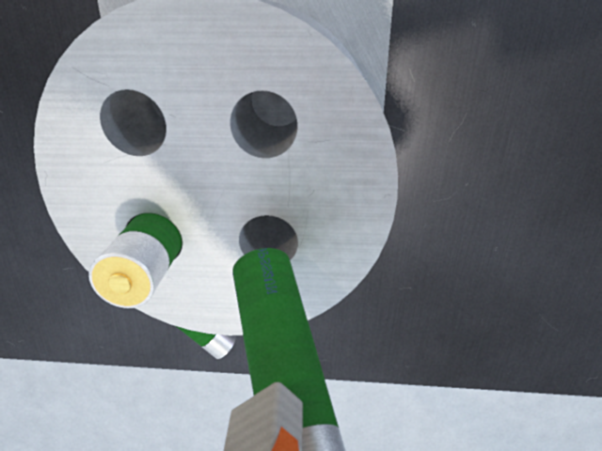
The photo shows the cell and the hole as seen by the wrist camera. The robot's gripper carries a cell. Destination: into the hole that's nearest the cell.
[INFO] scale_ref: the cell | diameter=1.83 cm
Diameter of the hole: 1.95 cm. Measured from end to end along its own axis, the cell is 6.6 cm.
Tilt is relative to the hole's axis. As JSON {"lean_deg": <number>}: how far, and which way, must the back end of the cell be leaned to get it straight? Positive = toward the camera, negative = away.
{"lean_deg": 17}
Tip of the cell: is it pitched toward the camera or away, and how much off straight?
Toward, 17°
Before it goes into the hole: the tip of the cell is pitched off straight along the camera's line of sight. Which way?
Toward the lens
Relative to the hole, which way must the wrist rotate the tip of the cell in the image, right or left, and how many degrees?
Right, 21 degrees
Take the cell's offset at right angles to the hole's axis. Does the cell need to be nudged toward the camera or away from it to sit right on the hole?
Toward it
